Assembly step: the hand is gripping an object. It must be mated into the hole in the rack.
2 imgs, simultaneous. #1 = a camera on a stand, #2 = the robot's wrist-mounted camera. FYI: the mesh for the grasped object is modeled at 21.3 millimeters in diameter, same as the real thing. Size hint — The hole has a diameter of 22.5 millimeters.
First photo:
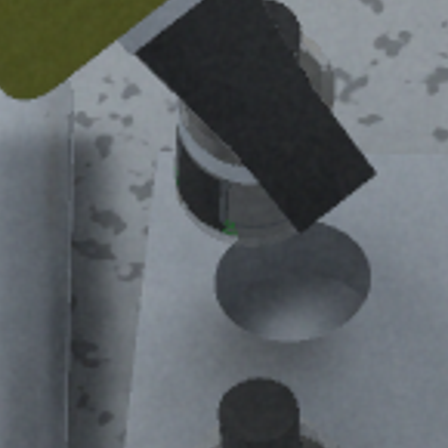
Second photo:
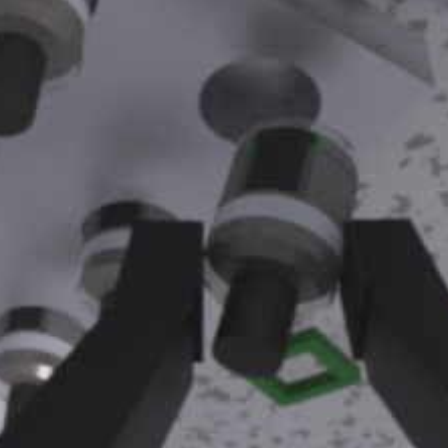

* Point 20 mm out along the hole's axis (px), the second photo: (259, 186)
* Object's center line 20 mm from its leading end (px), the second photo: (277, 244)
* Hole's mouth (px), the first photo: (292, 279)
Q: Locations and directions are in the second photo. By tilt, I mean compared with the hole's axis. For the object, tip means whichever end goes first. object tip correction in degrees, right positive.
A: -12
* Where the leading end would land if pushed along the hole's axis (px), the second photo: (298, 96)
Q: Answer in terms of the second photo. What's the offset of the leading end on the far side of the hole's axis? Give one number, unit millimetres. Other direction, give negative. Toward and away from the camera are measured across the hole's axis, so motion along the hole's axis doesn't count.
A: -1.8
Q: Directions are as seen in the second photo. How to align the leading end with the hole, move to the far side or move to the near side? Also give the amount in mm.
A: 1.8 mm to the far side
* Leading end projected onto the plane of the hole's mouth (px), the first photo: (255, 254)
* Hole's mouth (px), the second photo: (259, 104)
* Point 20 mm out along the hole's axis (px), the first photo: (285, 187)
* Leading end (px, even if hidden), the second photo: (300, 154)
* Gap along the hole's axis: 14.6 mm
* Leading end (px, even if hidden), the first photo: (249, 187)
